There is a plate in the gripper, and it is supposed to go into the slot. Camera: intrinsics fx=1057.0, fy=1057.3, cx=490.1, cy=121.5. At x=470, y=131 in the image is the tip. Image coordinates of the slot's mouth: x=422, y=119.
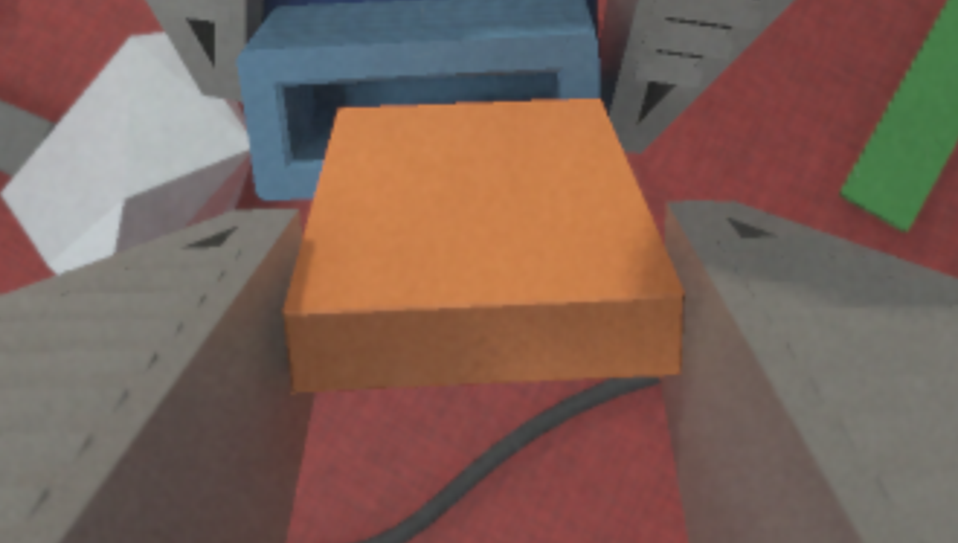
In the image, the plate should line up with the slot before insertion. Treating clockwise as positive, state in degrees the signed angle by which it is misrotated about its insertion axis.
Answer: +2°

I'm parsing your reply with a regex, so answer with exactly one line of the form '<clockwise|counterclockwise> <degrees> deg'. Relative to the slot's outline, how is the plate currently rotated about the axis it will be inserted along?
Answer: clockwise 2 deg

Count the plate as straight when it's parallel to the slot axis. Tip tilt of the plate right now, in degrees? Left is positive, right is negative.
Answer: +3°

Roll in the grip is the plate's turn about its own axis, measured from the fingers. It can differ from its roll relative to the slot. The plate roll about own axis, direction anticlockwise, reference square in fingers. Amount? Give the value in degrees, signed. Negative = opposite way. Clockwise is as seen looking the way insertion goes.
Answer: 0

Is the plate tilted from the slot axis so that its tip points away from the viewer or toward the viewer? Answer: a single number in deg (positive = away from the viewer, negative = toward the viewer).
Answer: 2

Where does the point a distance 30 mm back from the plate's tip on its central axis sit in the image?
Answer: x=482, y=285

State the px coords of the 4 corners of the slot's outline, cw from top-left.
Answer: x=280, y=87, x=558, y=74, x=560, y=151, x=291, y=163

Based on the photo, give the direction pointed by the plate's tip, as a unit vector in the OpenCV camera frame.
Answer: [-0.04, -0.34, 0.94]

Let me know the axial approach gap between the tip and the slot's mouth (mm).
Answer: 3 mm

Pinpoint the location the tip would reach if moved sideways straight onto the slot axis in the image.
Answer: x=420, y=130

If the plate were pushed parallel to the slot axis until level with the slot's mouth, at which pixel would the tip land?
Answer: x=471, y=121
